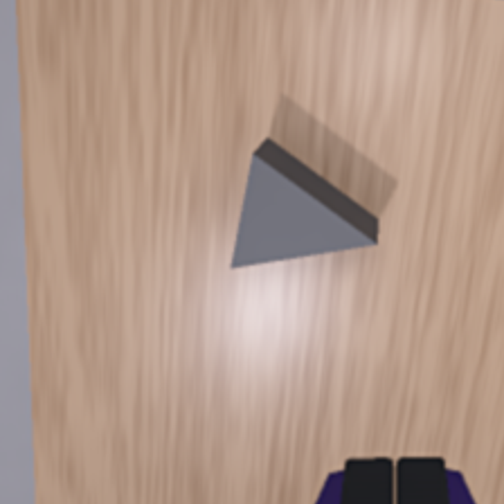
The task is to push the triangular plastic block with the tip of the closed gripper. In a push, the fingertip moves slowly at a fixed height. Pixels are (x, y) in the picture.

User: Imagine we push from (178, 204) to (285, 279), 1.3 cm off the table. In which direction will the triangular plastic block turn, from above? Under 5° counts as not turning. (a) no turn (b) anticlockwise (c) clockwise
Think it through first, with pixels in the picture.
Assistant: In the picture, it goes mostly right.
The center of mass is at (293, 211).
The push's line passes below the center of mass.
Pushing right, below the center of mass, turns it counterclockwise.
Answer: b
